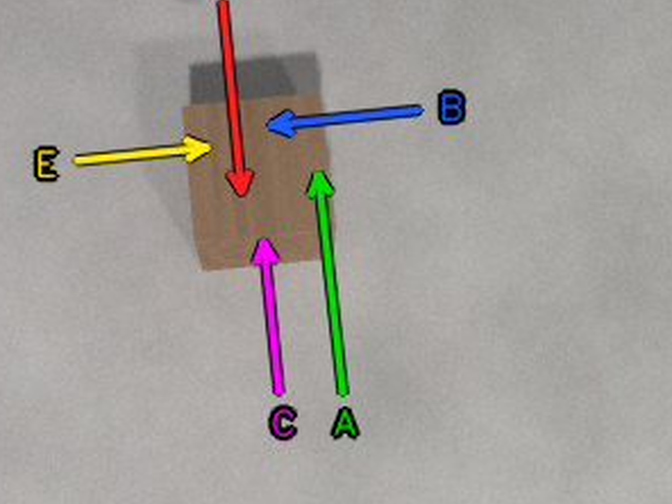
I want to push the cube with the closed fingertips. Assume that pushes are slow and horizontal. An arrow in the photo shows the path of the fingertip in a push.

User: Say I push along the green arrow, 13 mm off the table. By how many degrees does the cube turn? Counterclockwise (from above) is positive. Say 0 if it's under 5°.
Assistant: 65
